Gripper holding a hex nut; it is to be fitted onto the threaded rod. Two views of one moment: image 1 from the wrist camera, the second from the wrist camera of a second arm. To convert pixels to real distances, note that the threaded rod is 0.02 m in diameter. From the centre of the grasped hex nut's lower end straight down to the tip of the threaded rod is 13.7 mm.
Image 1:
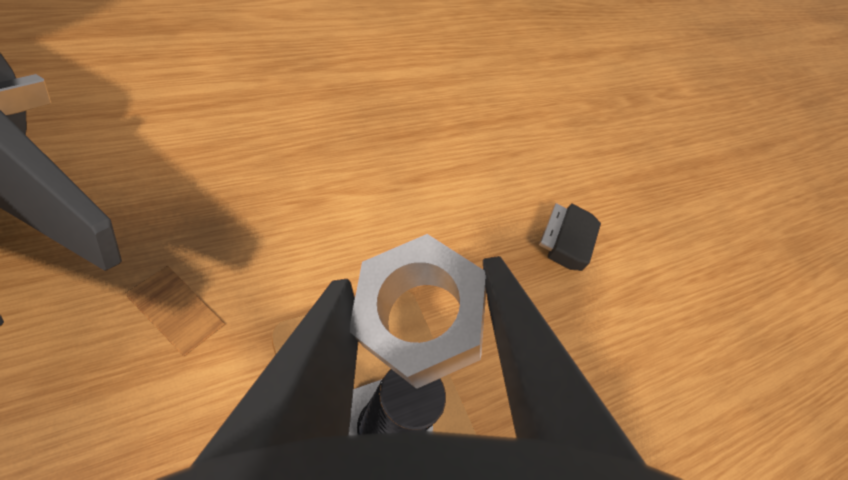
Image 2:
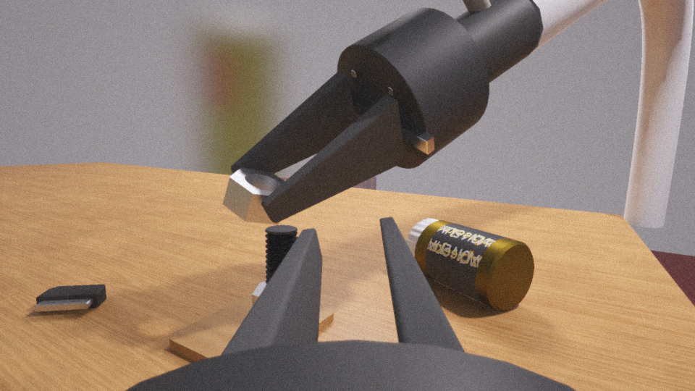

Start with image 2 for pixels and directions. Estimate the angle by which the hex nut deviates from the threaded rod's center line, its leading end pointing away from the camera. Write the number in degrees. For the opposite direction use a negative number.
16
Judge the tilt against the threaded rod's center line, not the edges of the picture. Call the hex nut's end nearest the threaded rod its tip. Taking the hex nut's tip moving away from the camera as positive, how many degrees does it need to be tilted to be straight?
-16°
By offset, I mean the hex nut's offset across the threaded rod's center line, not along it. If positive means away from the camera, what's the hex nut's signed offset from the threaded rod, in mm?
-6.5 mm
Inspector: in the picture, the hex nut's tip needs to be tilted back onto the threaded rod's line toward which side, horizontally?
Right
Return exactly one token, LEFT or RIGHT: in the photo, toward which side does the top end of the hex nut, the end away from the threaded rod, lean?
RIGHT
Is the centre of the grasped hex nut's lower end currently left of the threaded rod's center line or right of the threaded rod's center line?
Left
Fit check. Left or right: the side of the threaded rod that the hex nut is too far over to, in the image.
Left
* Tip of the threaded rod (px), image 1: (414, 393)
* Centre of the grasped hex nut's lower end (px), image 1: (425, 320)
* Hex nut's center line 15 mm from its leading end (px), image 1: (418, 303)
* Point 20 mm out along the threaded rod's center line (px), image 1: (433, 369)
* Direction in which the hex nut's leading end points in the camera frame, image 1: [0.12, 0.43, 0.90]
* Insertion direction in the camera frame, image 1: [-0.25, 0.54, 0.80]
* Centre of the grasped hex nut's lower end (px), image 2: (255, 208)
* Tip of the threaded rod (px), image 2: (281, 228)
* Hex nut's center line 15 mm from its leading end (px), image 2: (262, 185)
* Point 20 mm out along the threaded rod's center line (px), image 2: (281, 195)
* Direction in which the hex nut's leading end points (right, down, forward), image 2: [-0.35, 0.87, 0.35]
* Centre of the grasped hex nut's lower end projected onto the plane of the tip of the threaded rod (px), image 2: (255, 231)
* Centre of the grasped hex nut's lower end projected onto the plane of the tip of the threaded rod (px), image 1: (413, 339)
